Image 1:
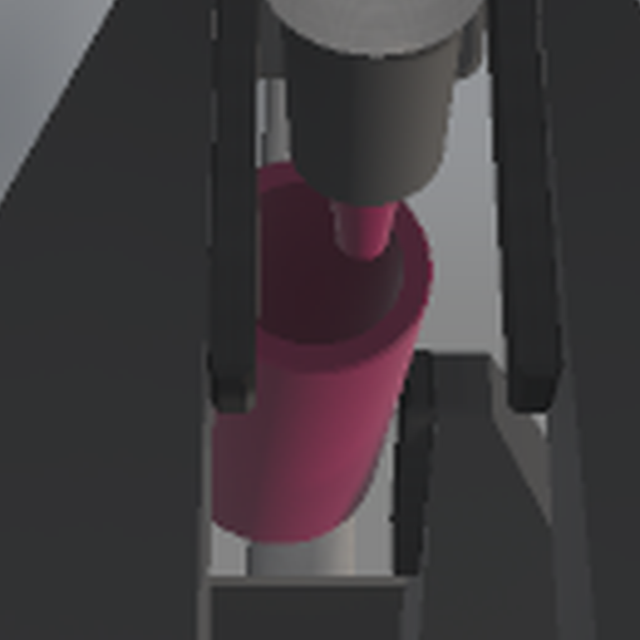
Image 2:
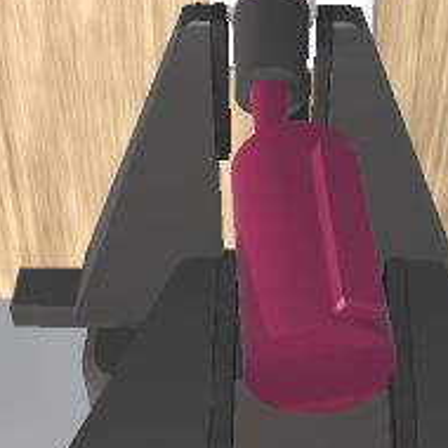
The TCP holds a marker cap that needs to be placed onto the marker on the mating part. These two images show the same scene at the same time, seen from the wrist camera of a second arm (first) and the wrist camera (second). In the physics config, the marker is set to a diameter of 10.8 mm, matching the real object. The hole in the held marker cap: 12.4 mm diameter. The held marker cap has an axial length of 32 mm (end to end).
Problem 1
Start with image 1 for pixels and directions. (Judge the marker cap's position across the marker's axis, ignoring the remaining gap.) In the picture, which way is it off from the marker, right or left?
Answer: left
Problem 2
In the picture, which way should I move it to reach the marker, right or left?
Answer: right
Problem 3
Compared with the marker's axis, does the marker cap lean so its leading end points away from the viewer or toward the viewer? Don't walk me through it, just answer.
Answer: toward
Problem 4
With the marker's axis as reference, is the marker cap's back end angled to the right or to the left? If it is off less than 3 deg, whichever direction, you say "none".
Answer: left
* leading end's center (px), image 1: (312, 261)
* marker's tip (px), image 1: (362, 239)
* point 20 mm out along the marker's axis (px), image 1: (355, 396)
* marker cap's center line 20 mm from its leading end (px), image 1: (288, 385)
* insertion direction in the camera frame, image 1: [0.00, -0.64, -0.76]
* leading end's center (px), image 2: (294, 169)
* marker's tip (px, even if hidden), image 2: (269, 152)
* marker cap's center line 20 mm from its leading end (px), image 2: (310, 289)
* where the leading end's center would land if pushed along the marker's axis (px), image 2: (294, 151)
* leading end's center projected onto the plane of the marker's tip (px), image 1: (312, 236)
